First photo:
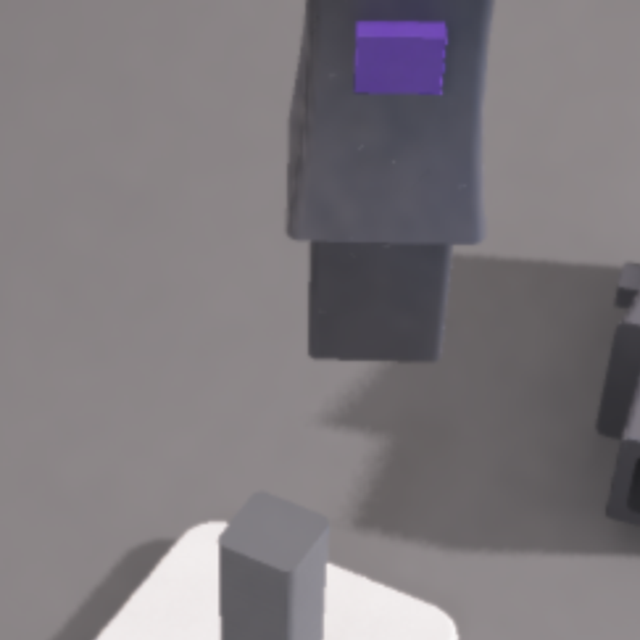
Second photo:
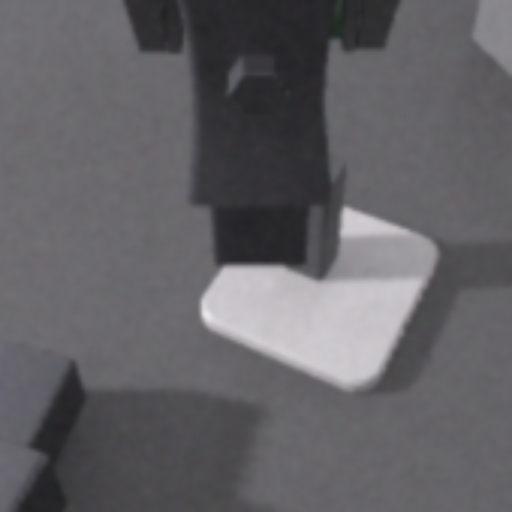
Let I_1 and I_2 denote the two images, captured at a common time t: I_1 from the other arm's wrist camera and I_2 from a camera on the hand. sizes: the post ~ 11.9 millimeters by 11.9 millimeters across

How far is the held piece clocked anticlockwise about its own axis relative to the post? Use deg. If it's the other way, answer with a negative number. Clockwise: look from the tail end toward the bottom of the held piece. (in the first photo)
28

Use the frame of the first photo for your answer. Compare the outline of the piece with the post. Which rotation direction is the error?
Counterclockwise

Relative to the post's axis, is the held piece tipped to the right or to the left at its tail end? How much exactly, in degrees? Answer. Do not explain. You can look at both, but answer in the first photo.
0 degrees

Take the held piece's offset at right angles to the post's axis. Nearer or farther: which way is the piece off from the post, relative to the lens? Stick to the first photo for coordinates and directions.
Farther
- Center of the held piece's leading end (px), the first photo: (373, 319)
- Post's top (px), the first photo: (273, 530)
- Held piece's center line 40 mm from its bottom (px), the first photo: (391, 62)
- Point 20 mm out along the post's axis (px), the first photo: (275, 418)
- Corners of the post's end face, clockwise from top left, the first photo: (257, 488), (333, 518), (291, 574), (213, 542)
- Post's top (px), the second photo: (316, 164)
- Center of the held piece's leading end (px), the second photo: (260, 231)
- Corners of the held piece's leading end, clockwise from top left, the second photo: (216, 198), (304, 197), (307, 266), (213, 267)
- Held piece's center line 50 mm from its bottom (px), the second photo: (258, 29)
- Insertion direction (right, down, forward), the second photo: [0.02, 0.69, 0.72]
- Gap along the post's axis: 11.6 mm
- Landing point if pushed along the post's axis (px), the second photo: (260, 266)
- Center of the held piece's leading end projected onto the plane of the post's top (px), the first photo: (369, 383)
